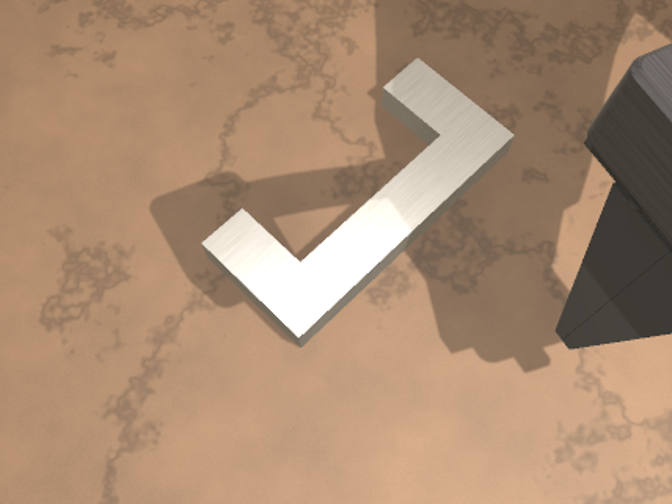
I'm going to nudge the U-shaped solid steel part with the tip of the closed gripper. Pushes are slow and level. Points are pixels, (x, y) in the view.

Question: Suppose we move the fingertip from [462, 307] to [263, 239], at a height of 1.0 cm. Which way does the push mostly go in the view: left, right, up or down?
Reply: left

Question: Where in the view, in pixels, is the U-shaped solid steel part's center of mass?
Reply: [374, 206]

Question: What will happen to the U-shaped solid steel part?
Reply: It slides, and turns clockwise by about 30° (seen from above).
